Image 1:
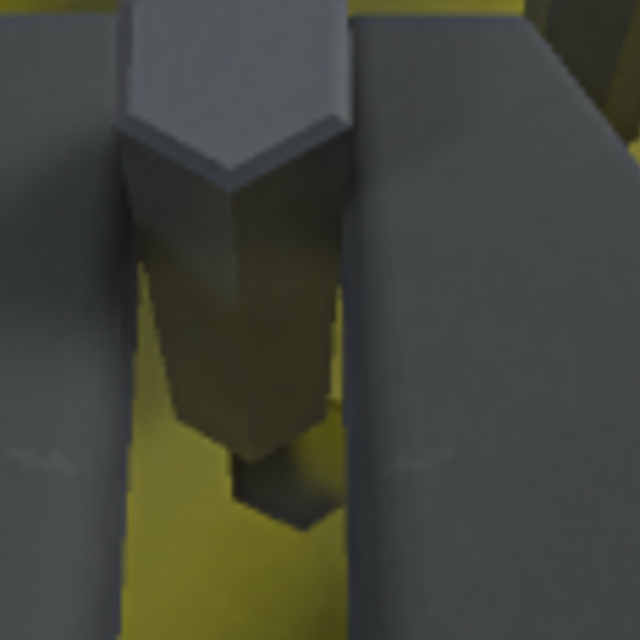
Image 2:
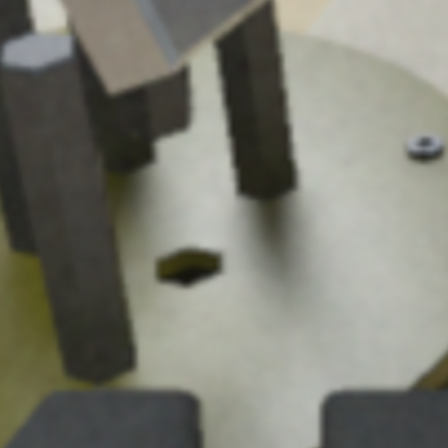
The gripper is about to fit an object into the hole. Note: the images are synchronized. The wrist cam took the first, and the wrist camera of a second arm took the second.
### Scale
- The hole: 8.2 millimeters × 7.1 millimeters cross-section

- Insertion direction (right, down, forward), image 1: [0.00, 0.46, 0.89]
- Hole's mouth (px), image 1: (296, 454)
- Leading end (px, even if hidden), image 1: (251, 377)
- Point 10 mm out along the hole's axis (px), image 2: (175, 184)
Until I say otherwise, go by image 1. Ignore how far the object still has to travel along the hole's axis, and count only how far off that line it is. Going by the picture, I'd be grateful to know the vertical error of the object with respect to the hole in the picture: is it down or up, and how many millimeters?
Down, 1 mm
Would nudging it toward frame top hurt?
No
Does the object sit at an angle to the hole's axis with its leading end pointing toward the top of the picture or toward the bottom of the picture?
Up
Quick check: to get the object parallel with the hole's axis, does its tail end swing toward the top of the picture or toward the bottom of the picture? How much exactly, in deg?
3° up
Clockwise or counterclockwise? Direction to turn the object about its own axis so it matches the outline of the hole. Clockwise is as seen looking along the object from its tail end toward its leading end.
Counterclockwise
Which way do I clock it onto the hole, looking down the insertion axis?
Counterclockwise
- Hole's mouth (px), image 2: (188, 266)
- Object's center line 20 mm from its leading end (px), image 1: (244, 264)
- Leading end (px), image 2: (157, 123)
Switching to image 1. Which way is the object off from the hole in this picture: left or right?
left
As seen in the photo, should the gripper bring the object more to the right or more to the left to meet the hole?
It should bring it more to the right.
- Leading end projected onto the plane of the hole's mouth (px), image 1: (256, 471)
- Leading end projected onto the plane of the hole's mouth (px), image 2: (184, 279)
